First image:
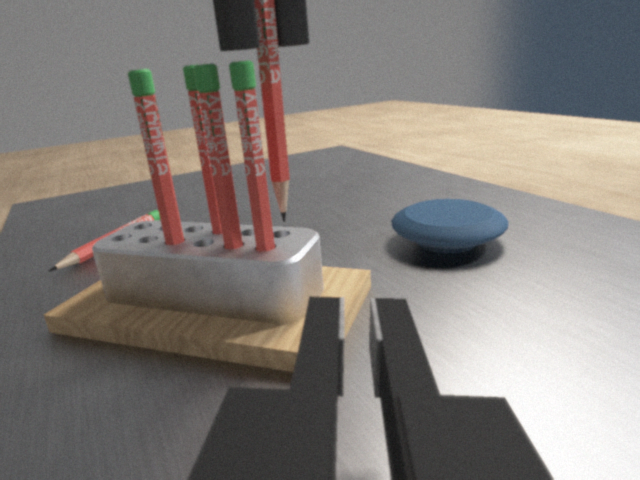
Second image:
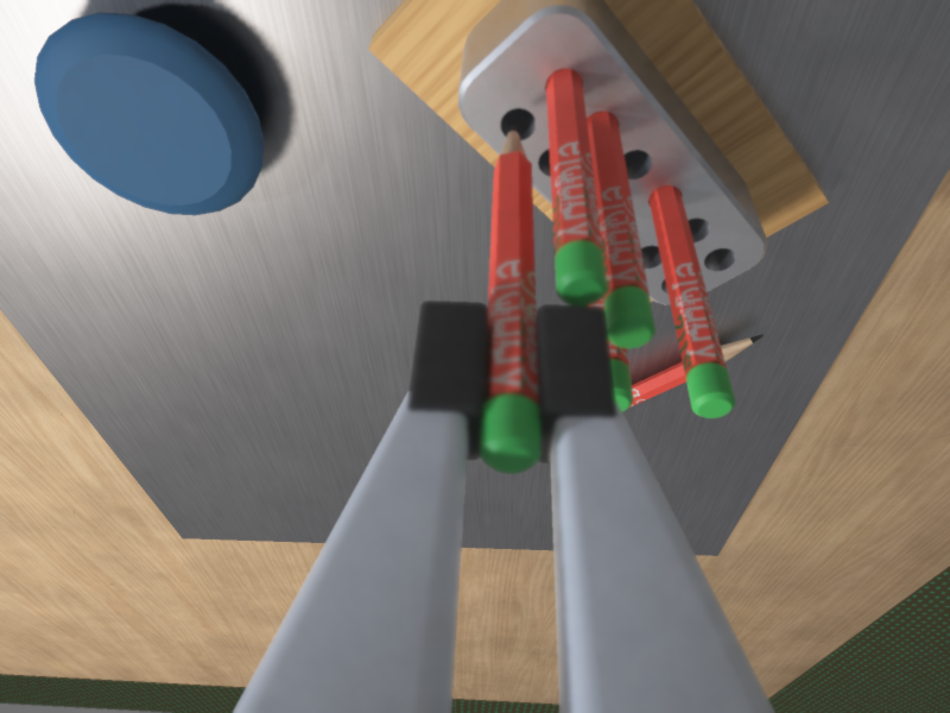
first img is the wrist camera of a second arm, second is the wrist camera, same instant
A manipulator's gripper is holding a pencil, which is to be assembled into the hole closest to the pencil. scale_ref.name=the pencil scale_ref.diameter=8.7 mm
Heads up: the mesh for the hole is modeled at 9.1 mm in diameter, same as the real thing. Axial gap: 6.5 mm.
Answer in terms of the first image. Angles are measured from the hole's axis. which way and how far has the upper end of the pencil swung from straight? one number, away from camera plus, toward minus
-2.4°
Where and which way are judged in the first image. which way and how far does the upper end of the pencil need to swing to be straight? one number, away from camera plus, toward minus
+2.4°
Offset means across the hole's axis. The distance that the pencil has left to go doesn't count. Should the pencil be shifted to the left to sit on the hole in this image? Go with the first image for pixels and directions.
Yes
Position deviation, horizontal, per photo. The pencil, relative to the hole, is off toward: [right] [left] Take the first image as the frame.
Right
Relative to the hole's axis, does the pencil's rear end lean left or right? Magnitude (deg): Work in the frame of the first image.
0.8° right
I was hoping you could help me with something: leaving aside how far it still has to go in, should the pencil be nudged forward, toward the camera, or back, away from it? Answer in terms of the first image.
back
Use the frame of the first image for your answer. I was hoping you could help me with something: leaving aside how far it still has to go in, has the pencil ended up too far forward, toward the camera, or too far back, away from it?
forward
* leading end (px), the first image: (284, 221)
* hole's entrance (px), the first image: (280, 233)
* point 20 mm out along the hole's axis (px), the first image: (274, 189)
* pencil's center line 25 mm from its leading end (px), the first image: (278, 164)
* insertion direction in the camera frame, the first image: [0.08, 0.92, 0.37]
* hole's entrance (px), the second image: (518, 124)
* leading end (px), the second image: (513, 126)
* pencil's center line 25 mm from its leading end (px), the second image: (512, 182)
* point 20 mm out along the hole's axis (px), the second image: (518, 170)
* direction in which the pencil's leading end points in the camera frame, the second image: [0.04, -0.73, 0.68]
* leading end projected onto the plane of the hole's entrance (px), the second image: (513, 112)
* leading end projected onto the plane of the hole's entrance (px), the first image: (285, 235)
